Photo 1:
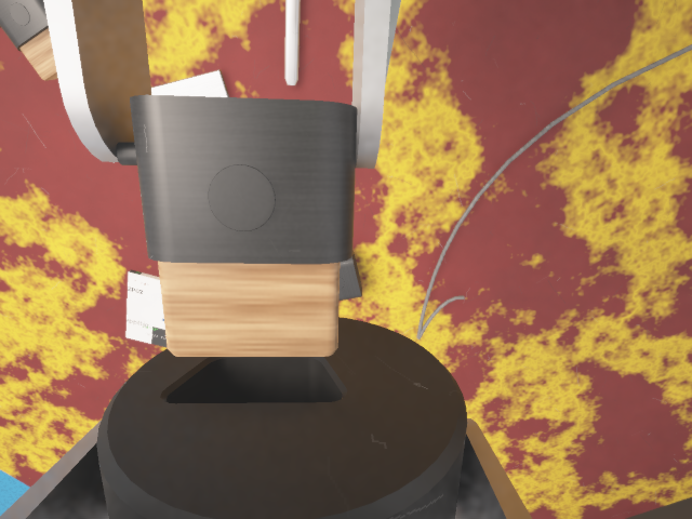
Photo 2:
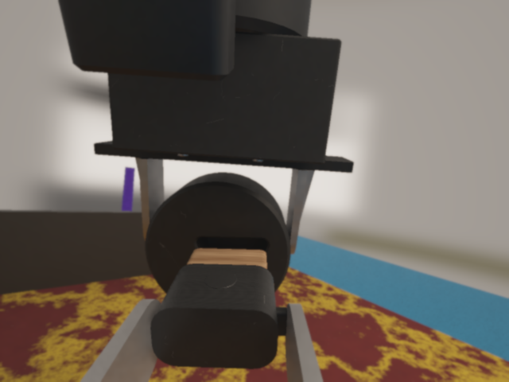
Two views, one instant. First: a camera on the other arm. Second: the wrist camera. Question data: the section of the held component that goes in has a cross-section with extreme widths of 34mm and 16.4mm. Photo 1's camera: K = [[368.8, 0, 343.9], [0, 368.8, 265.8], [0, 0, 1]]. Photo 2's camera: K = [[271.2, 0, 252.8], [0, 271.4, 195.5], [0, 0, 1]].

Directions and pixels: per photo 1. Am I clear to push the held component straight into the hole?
Yes. It's lined up and straight, so slide it straight in.
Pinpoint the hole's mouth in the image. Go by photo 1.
(261, 374)
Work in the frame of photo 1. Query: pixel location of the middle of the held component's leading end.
(259, 339)
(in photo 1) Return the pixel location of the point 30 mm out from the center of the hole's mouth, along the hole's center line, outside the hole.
(256, 244)
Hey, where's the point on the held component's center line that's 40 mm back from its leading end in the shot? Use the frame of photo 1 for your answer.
(252, 148)
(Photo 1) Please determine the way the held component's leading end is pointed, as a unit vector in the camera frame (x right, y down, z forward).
[-0.02, 0.97, 0.26]
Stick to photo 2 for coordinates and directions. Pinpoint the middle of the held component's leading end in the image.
(230, 264)
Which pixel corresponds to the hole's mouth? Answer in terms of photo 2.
(231, 255)
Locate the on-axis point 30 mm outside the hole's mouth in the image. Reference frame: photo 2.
(224, 290)
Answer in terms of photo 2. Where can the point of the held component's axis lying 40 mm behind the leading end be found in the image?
(217, 323)
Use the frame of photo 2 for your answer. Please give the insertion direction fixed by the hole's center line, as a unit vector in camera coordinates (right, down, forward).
[0.02, -0.25, 0.97]
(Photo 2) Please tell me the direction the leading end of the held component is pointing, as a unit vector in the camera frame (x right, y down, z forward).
[0.02, -0.25, 0.97]
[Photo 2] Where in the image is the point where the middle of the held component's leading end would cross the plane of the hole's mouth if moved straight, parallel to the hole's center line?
(231, 255)
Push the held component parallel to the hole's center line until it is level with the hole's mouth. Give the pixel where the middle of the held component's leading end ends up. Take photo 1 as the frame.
(261, 374)
